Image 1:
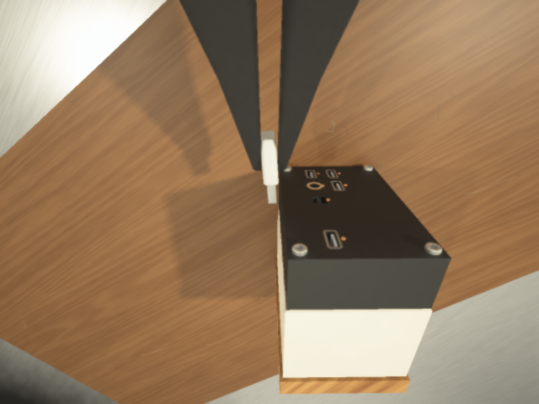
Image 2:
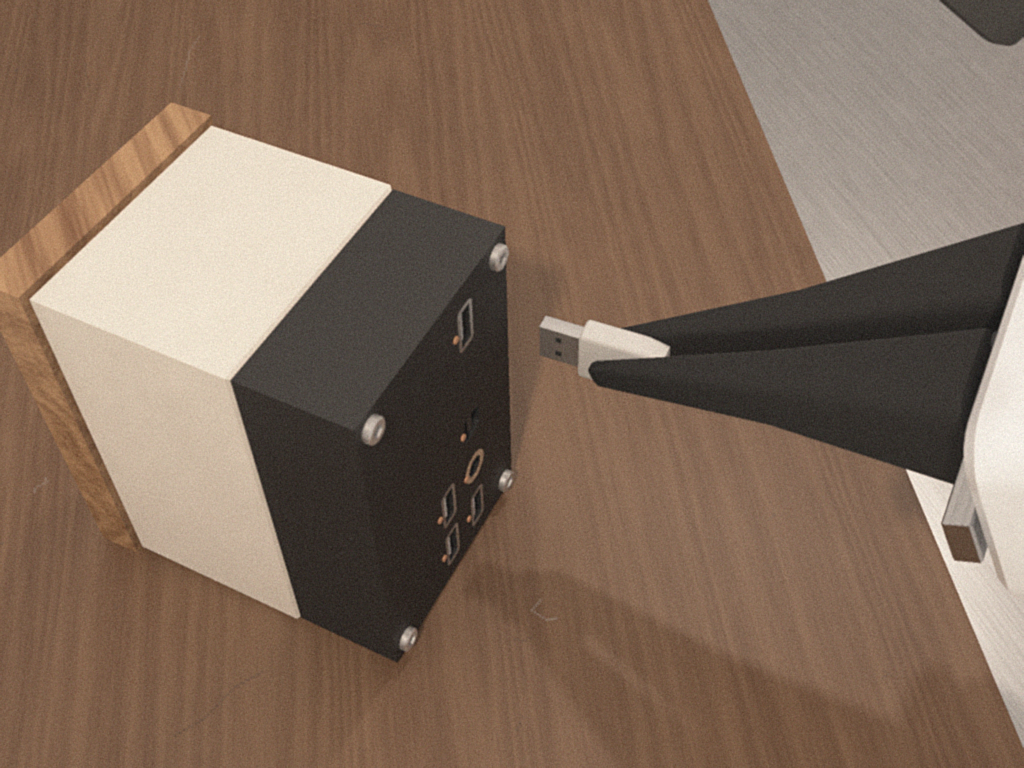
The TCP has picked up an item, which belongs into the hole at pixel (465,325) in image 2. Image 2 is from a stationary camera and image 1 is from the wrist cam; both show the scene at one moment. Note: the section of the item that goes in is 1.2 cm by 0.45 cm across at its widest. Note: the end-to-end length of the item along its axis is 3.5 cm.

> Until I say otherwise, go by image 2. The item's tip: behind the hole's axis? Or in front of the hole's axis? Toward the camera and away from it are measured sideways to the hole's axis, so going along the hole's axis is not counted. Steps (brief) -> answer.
Image 2: tip at [542, 335], hole at [465, 325]
Image 1: tip at [272, 198], hole at [332, 238]
Let g be the gap along the axis, d the offset away from image 2's camera, and s the offset downward in image 2
s ≈ -4.4 mm
In image 2 it looks 20.6 mm out along the axis: 0.94 g + 0.35 d = 20.6
In image 1 it looks -34.7 mm across the axis (right is positive): -0.82 d + 0.58 s = -34.7
Solving: g = 7.3 mm, d = 39.2 mm
Answer: Behind
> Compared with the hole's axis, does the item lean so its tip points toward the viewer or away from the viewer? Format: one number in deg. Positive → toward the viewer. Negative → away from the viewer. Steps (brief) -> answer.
Tip at [542, 335]
20 mm back along its center line: [610, 356]
If it were straight, that would be at [609, 359]
The difference has a component of 0.7 px away from the viewer
At about 0.87 px/mm, that's 0.7 / 0.87 = 0.8 mm
Its rear end leans asin(0.8 / 20) = 2° that way, so its tip points toward the viewer
Answer: 2
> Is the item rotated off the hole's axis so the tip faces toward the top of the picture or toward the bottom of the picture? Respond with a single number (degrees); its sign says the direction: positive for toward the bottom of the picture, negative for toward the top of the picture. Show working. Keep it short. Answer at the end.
Tip at [542, 335]
20 mm back along its center line: [610, 356]
If it were straight, that would be at [609, 359]
The difference has a component of 3.9 px toward the top of the picture
At about 3.72 px/mm, that's 3.9 / 3.72 = 1.0 mm
Its rear end leans asin(1.0 / 20) = 3° that way, so its tip points toward the bottom of the picture
Answer: 3
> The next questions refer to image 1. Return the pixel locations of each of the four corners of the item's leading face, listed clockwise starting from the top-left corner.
[268, 193], [276, 192], [276, 203], [268, 203]
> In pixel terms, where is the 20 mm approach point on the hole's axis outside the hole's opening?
[337, 202]
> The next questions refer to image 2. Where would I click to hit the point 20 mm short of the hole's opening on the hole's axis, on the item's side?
[538, 352]
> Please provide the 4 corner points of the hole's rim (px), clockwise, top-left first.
[468, 302], [471, 336], [462, 349], [459, 315]
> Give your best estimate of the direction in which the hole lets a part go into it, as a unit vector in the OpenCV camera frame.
[-0.89, -0.34, 0.30]
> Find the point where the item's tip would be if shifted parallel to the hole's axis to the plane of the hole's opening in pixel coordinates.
[518, 327]
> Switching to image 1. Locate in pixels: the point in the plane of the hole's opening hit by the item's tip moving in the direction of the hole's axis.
[272, 209]
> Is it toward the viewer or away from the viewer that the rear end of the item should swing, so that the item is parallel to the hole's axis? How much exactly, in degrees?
Away, 1 deg
